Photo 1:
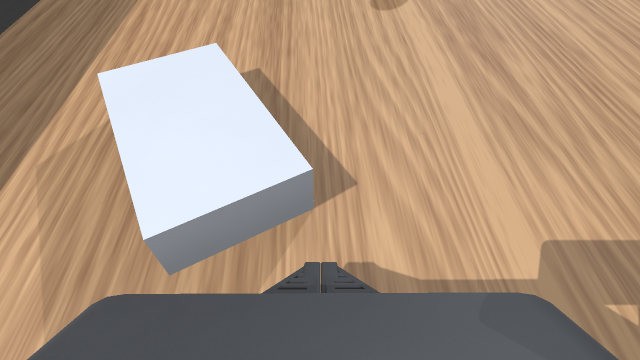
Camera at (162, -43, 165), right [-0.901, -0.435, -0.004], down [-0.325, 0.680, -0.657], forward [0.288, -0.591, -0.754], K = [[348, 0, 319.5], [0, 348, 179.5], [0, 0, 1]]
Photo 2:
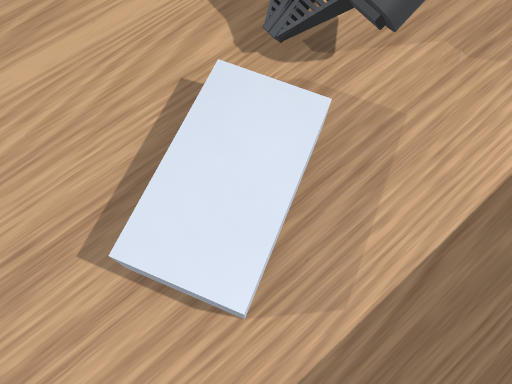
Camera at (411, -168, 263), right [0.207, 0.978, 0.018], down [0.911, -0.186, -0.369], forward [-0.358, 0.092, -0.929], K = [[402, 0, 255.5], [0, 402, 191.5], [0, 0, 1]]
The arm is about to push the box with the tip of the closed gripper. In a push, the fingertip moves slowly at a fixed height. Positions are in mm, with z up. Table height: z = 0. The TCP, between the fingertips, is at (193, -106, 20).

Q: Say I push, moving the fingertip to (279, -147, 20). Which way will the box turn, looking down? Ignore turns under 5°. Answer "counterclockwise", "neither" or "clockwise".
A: neither

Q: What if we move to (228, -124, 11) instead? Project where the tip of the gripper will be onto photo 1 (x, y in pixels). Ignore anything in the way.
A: (276, 228)

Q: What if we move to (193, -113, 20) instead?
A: (327, 263)

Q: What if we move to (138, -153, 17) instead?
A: (463, 243)

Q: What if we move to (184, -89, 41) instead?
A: (323, 298)

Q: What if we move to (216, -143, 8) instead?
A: (312, 213)
